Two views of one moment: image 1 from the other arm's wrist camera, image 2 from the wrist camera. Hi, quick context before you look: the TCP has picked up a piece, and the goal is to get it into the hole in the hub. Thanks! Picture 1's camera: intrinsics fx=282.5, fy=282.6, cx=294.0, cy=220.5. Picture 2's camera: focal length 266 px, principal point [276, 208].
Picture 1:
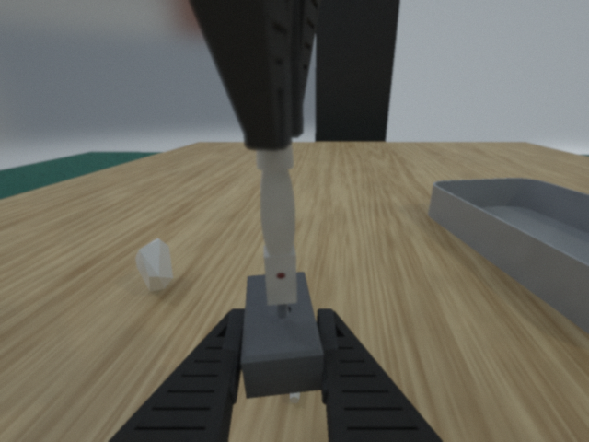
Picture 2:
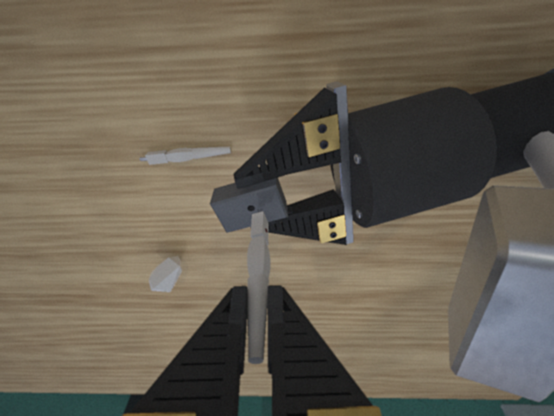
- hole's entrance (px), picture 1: [284, 309]
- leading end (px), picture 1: [282, 314]
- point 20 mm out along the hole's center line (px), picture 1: [282, 256]
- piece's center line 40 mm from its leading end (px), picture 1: [276, 185]
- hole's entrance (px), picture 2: [251, 208]
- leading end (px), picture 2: [260, 210]
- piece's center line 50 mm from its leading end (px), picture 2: [257, 292]
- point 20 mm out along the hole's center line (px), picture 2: [249, 234]
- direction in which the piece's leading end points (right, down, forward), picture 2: [-0.03, -0.60, 0.80]
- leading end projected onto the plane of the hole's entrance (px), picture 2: [260, 207]
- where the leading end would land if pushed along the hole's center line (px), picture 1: [282, 321]
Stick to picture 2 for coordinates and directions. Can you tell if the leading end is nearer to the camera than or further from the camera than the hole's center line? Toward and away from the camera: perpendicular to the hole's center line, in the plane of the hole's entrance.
nearer
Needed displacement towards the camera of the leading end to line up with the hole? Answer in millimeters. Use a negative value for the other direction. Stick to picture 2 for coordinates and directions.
-1.1
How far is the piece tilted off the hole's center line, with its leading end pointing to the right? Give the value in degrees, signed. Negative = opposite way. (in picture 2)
0
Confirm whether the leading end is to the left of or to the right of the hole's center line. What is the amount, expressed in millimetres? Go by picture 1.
left, 0.8 mm
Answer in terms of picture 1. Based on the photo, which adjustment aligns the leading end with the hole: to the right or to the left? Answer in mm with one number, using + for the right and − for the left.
+0.8
